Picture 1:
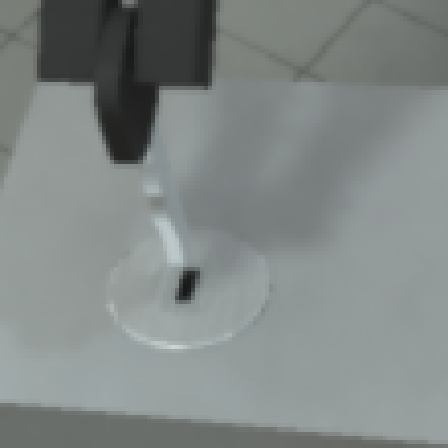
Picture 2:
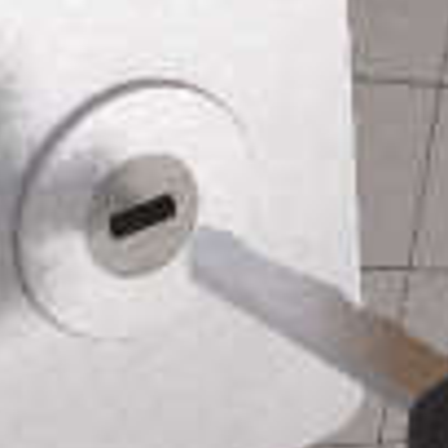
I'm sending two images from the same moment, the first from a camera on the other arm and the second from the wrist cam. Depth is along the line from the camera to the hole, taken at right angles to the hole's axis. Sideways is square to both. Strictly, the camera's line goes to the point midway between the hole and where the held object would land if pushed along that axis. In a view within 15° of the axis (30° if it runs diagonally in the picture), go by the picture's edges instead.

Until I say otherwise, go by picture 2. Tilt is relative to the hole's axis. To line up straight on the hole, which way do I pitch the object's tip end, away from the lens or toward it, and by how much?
Away from the lens, 9°
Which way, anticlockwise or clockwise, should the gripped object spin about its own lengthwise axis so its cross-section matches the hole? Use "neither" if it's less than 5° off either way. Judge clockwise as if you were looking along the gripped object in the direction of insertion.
neither
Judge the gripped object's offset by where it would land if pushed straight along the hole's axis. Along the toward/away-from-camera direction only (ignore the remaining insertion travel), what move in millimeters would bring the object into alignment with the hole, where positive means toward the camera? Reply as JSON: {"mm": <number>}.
{"mm": 1.1}
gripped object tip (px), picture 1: (181, 262)
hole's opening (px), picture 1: (187, 285)
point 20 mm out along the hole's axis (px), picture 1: (178, 193)
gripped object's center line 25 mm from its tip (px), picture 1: (150, 161)
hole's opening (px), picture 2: (142, 216)
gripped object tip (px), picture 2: (194, 239)
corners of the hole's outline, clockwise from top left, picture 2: (108, 216), (173, 190), (176, 216), (111, 242)
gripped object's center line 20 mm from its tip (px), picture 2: (348, 331)
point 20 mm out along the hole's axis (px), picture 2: (264, 303)
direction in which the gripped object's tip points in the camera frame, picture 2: [-0.77, -0.46, 0.45]
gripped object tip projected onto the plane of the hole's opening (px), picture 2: (155, 212)
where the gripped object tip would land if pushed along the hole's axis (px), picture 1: (184, 292)
